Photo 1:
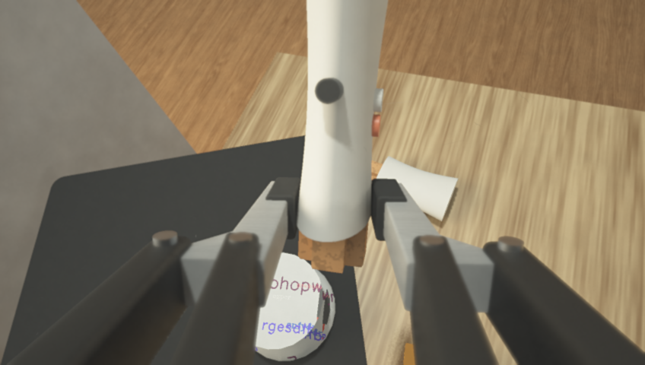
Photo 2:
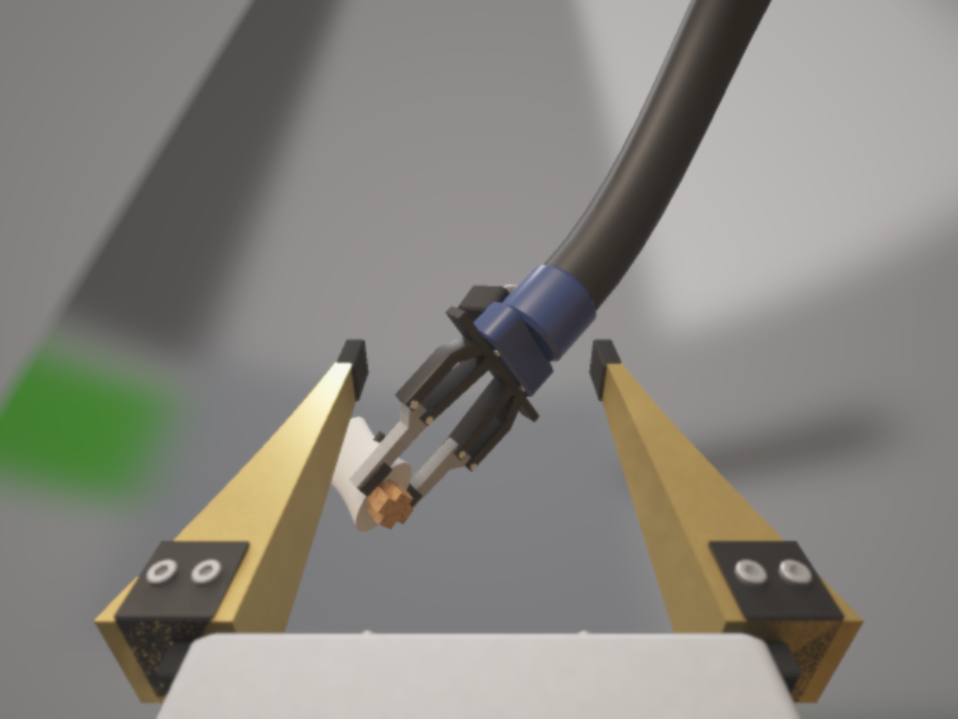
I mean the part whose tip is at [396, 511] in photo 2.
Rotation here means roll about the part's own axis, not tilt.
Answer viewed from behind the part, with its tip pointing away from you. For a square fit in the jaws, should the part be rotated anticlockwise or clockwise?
anticlockwise
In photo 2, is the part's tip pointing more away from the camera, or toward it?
toward
